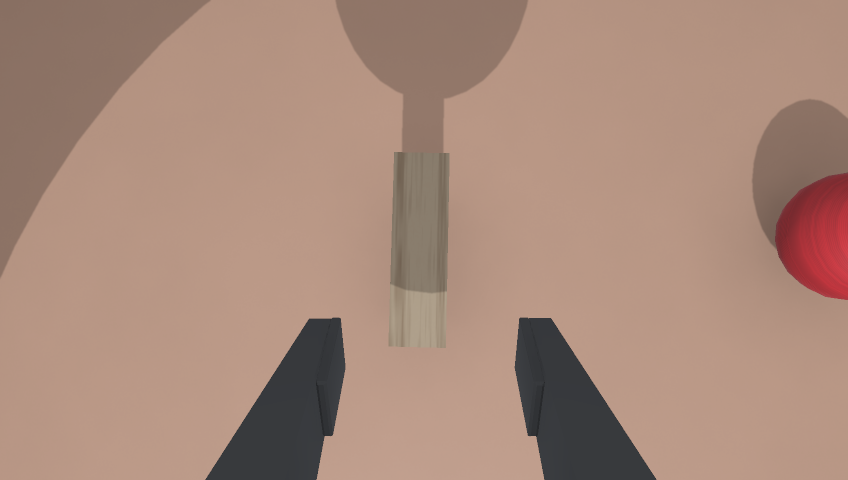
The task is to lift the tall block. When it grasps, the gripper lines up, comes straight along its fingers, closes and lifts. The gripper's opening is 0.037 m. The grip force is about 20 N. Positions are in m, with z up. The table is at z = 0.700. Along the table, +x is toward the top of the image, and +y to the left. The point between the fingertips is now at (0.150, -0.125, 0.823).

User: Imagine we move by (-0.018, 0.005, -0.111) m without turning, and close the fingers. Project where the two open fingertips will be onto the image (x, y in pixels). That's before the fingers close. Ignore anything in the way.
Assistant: (372, 363) and (462, 363)

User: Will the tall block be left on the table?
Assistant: Yes

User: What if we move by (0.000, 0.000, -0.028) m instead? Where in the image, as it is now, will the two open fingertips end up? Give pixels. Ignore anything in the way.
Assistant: (359, 333) and (500, 333)
